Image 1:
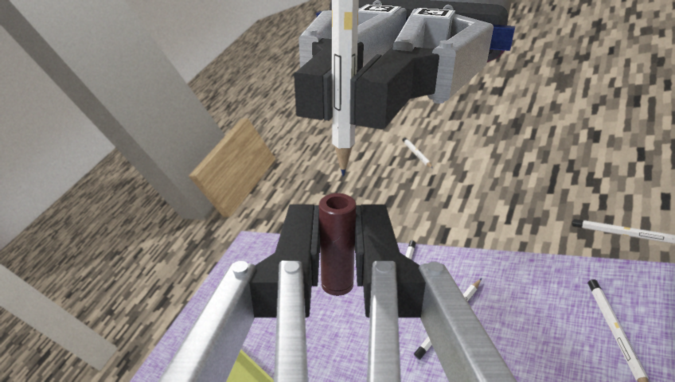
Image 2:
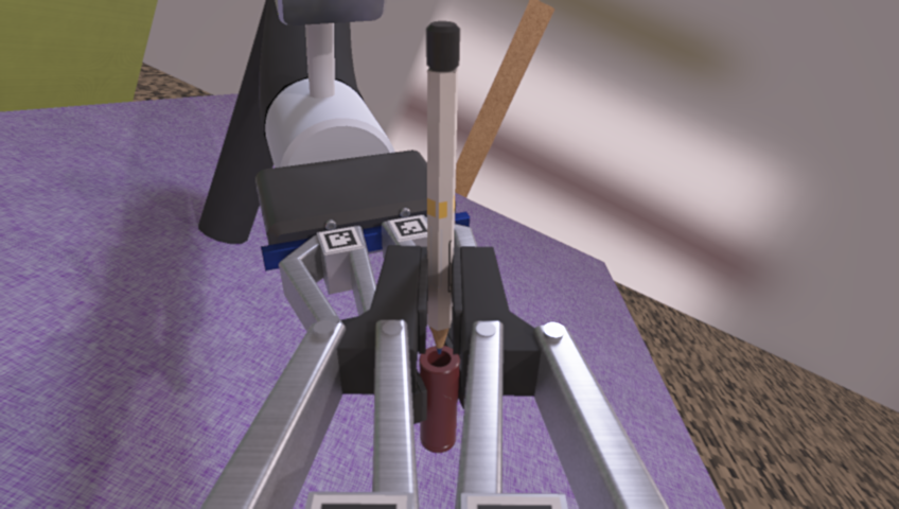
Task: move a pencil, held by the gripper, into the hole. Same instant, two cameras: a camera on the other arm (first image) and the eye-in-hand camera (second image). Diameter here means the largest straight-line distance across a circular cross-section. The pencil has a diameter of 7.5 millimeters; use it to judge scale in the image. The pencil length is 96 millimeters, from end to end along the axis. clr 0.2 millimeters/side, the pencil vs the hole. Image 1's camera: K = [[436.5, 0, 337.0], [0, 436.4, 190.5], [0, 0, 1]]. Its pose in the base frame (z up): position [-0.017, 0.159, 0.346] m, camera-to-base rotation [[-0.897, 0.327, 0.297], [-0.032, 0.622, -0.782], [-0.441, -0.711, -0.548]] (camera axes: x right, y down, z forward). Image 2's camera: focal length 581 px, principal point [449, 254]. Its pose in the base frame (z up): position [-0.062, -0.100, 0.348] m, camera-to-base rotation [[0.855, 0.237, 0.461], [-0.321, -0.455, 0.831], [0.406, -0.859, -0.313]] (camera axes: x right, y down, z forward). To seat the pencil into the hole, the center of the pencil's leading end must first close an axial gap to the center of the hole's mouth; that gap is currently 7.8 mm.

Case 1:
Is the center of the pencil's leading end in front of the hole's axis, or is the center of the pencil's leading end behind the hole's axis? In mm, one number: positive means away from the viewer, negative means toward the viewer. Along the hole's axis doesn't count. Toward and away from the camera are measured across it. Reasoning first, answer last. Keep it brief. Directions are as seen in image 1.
Image 1: leading end at [343, 175], hole at [337, 202]
Image 2: leading end at [439, 353], hole at [439, 358]
Let g be the gap along the axis, d the offset away from image 1's camera, and s the offset to the right in image 1
s ≈ 2.0 mm
In image 1 it looks 9.5 mm out along the axis: 0.82 g + 0.57 d = 9.5
In image 2 it looks 1.5 mm out along the axis: 0.72 g - 0.66 d - 0.24 s = 1.5
Solving: g = 7.8 mm, d = 5.5 mm
Answer: 5.5
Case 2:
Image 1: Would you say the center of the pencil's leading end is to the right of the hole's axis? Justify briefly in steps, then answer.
Leading end at [343, 175], hole at [337, 202]
Gap along the axis ≈ 7.8 mm
Pushed straight in, it lands at [343, 194]
Its miss has a component of 5.5 px to the right
Scale that way ≈ 2.81 px/mm
Offset = 5.5 / 2.81 = 2.0 mm
Answer: yes
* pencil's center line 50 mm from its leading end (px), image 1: [344, 27]
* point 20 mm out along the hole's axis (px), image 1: [337, 152]
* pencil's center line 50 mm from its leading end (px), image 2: [441, 211]
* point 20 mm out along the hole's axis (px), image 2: [439, 310]
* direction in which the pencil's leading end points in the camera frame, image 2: [-0.02, 0.83, 0.56]
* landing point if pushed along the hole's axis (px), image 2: [439, 371]
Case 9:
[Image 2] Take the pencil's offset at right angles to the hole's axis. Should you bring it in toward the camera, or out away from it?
Out away from it
